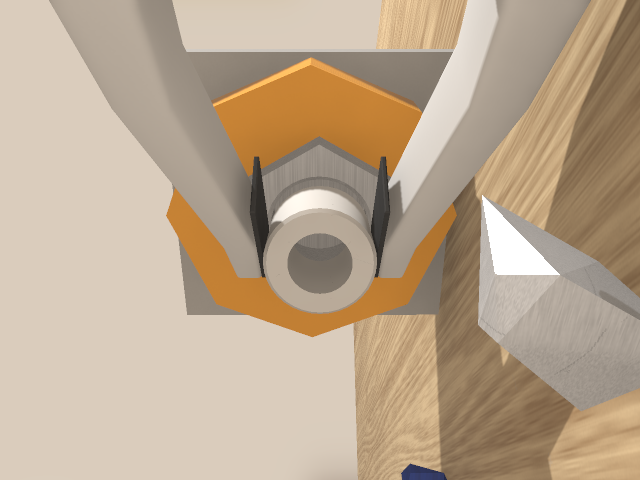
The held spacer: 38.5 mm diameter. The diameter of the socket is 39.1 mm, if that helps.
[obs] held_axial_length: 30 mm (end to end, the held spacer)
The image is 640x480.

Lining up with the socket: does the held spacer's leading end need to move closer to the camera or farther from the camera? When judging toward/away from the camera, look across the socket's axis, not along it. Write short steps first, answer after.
Leading end at (320, 234), socket at (319, 226)
Gap along the axis ≈ 11.5 mm
Pushed straight in, it lands at (319, 222)
Its miss has a component of 4.1 px closer to the camera
Scale that way ≈ 2.28 px/mm
Offset = 4.1 / 2.28 = 1.8 mm
Answer: farther
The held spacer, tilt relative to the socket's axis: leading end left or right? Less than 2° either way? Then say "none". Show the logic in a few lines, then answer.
Leading end at (320, 234)
20 mm back along its center line: (320, 253)
If it were straight, that would be at (320, 257)
The difference has a component of 0.1 px left
At about 2.84 px/mm, that's 0.1 / 2.84 = 0.0 mm
Its tail end leans asin(0.0 / 20) = 0° that way
Answer: none
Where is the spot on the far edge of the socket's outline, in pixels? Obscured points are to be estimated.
(319, 269)
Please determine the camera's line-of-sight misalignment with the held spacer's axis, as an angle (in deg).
19
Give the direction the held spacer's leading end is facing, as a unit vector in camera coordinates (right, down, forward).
[0.00, -0.34, 0.94]
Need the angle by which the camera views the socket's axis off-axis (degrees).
23
